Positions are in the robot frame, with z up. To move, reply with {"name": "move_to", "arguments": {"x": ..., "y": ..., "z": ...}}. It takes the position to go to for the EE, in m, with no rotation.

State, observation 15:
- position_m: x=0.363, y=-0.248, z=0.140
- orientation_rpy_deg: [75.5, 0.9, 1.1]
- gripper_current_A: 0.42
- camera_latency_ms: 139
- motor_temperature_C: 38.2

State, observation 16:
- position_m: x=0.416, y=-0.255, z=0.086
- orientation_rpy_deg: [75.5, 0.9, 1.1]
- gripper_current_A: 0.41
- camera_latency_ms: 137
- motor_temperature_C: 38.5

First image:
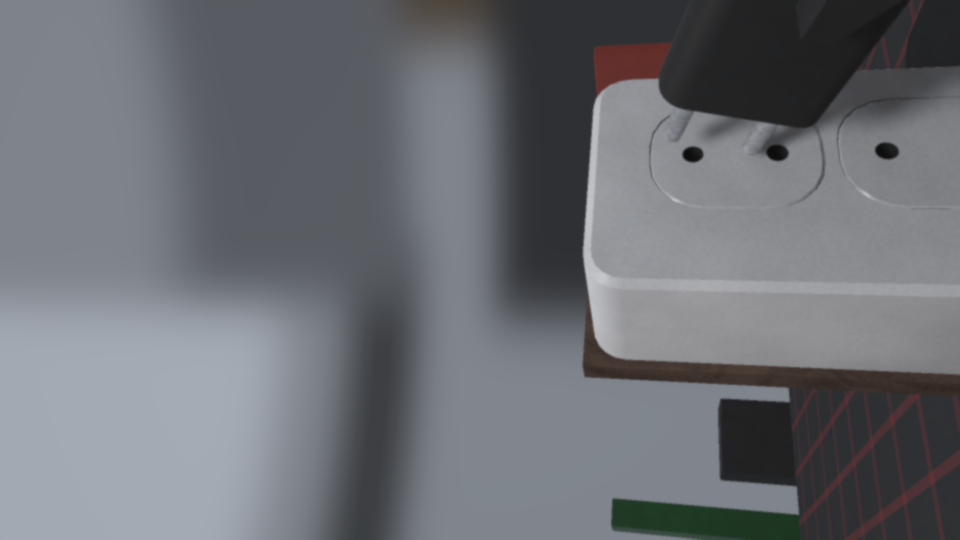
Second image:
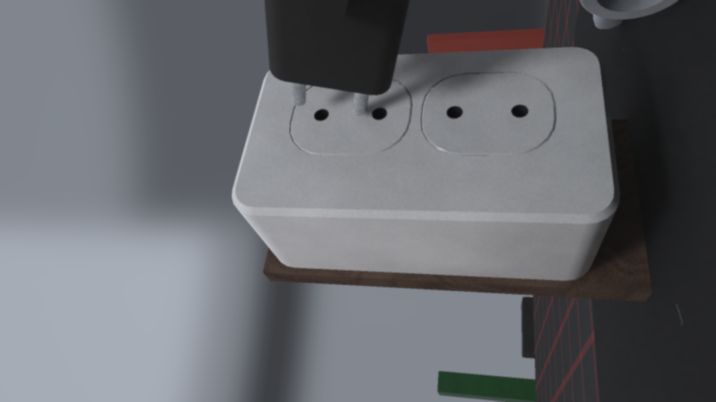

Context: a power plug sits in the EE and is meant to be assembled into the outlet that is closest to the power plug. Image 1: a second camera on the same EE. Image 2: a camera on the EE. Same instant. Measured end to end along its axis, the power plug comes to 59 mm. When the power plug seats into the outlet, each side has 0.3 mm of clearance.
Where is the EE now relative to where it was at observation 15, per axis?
x=0.053, y=-0.007, z=-0.054
